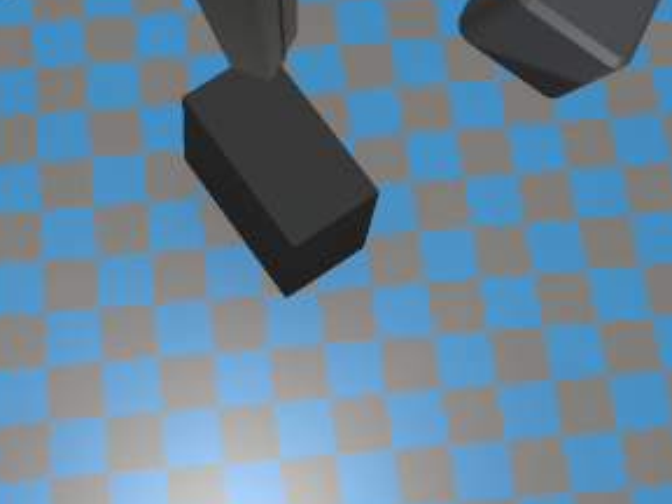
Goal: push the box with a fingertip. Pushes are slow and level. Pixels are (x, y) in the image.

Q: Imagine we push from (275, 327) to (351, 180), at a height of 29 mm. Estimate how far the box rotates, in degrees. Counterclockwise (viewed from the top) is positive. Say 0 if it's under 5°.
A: 56

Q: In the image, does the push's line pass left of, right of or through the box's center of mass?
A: Right of it

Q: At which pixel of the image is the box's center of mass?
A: (276, 174)

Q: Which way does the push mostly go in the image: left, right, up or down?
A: up
